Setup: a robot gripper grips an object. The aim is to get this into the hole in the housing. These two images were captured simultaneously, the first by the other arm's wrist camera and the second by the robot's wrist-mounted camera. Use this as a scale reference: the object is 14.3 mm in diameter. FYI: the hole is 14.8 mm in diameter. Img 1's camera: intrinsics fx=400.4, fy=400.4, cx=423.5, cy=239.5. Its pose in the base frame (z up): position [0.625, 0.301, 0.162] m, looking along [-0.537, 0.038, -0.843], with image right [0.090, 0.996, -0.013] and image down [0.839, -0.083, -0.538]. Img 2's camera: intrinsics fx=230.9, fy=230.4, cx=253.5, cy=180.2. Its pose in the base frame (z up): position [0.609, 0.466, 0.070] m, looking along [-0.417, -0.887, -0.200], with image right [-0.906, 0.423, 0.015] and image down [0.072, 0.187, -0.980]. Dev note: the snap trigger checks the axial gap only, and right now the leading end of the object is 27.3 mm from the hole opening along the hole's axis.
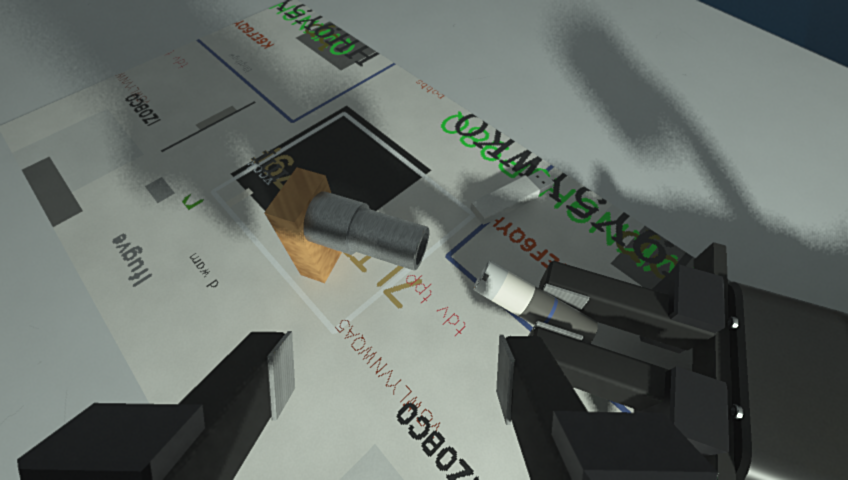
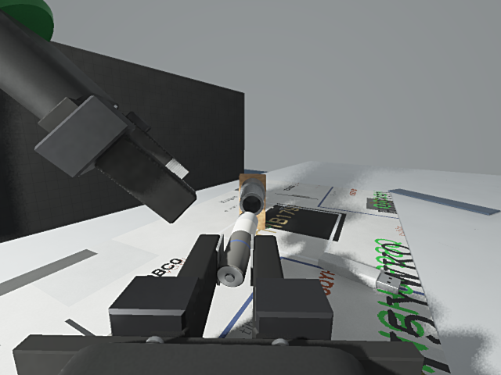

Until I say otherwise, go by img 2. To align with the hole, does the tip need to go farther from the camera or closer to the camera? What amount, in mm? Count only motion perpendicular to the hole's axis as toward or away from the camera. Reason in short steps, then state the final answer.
Img 2: tip at [248, 220], hole at [251, 204]
Img 1: tip at [481, 274], hole at [421, 248]
Let g be the gap along the axis, d the offset away from img 2's camera, and s the offset to the right in img 2
s ≈ -1.8 mm
In img 2 it looks 10.9 mm out along the axis: 0.3 g + 0.95 d + 0.02 s = 10.9
In img 1 it looks 27.0 mm out along the axis: 0.98 g + 0.16 d + 0.11 s = 27.0
Solving: g = 27.3 mm, d = 2.9 mm
=> 2.9 mm closer
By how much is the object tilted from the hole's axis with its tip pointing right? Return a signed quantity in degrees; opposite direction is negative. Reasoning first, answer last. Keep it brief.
Tip at [248, 220]
50 mm back along its center line: [230, 276]
If it were straight, that would be at [244, 259]
The difference has a component of 13.4 px left
At about 2.1 px/mm, that's 13.4 / 2.1 = 6.4 mm
Its tail end leans asin(6.4 / 50) = 7° that way, so its tip points right
=> 7
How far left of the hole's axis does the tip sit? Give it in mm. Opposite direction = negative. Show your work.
Tip at [248, 220], hole at [251, 204]
Gap along the axis ≈ 27.3 mm
Pushed straight in, it lands at [249, 207]
Its miss has a component of 2.3 px left
Scale that way ≈ 1.26 px/mm
Offset = 2.3 / 1.26 = 1.8 mm
=> 1.8
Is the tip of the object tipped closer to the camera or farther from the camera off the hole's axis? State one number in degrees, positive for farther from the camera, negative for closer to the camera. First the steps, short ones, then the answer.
If it were straight, the object would be seen about 21° from end-on
It's seen about 34° from end-on
Its tail end leans 34 - 21 = 13° farther from the camera, so its tip points closer to the camera
=> -13
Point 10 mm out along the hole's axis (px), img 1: [443, 255]
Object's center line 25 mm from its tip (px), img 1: [533, 305]
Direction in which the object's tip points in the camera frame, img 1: [-0.86, -0.50, 0.09]
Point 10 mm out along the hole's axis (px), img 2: [251, 208]
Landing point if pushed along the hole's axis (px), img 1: [420, 255]
